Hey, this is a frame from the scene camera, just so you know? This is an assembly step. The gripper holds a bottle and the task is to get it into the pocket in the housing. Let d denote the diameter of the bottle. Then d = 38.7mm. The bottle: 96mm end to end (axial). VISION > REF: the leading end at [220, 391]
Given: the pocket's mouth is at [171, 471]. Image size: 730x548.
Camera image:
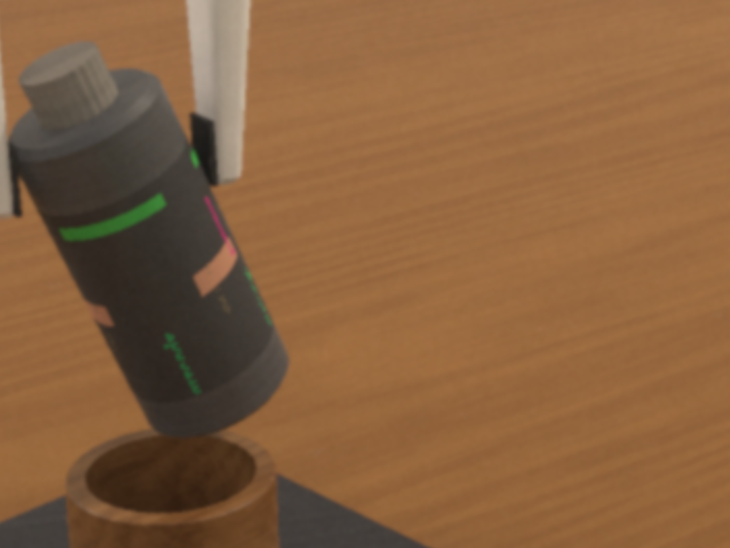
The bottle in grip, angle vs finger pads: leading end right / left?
Right

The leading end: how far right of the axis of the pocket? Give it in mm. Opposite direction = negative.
13

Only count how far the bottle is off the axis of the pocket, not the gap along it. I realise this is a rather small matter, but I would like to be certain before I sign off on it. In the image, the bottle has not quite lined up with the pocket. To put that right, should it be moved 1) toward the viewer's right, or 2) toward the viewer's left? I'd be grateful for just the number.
2

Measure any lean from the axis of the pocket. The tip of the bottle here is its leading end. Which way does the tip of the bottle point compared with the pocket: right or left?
Right

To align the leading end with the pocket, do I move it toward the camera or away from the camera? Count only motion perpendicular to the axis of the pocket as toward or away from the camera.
Toward

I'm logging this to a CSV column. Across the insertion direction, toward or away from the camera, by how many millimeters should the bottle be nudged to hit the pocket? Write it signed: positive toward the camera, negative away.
16

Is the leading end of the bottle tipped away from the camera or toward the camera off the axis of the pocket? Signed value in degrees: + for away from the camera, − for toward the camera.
8

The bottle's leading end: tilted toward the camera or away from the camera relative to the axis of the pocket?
Away
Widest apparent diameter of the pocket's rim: 172 px
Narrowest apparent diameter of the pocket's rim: 79 px
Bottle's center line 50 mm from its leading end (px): [139, 228]
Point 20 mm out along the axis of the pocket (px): [167, 396]
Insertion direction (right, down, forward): [0.01, 0.96, 0.29]
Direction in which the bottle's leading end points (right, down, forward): [0.34, 0.84, 0.43]
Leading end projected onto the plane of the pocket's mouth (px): [222, 439]
